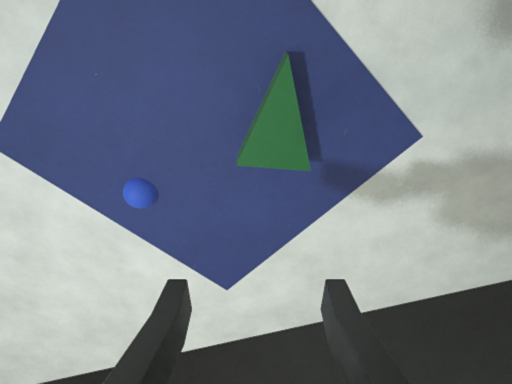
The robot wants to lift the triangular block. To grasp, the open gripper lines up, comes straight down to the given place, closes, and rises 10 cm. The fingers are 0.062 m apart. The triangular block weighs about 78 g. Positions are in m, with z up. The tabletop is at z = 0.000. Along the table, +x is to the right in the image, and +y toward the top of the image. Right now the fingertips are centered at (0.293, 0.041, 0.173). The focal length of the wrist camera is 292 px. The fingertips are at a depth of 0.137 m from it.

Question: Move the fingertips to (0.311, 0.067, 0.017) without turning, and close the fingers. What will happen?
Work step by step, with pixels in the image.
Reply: Open fingertips: (241, 131) and (312, 130)
Their height above the table: 0.017 m
Way in: clear.
The fingers overlap it by 0.009 m from their tips.
Width at the pads: 0.052 m
Once gripped, the pads press on it about 20° from head-on.
Weight: about 78 g
Center of mass: (276, 130), 0.002 m horizontally from the middle of where it's gripped
The pads can hold that.
Answer: It's held firmly, and lifts cleanly.
